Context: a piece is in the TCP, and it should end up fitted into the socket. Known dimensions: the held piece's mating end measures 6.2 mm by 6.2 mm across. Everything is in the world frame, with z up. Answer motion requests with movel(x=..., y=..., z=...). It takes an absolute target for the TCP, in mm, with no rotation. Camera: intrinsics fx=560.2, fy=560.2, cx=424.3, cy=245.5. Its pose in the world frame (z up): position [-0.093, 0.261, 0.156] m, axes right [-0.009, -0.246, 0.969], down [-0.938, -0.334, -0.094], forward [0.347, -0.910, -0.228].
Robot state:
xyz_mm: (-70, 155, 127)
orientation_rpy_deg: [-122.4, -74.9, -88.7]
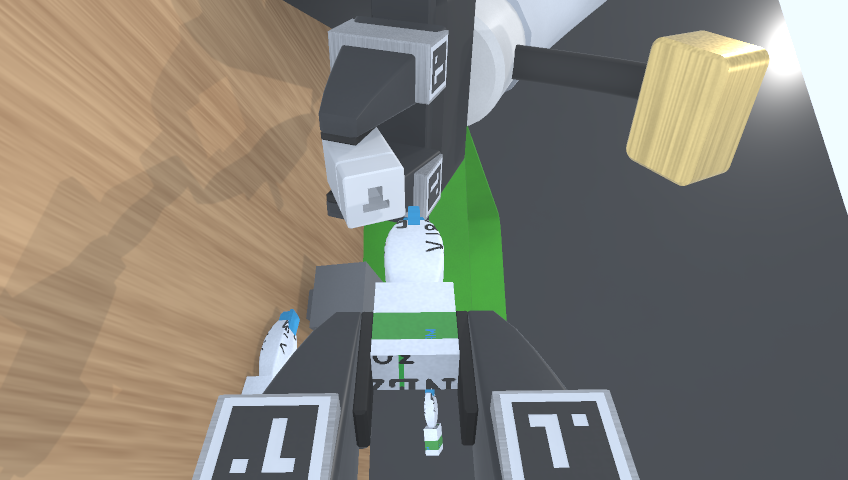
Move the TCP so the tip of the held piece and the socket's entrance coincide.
movel(x=-66, y=158, z=118)

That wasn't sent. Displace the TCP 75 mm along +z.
movel(x=-70, y=155, z=202)
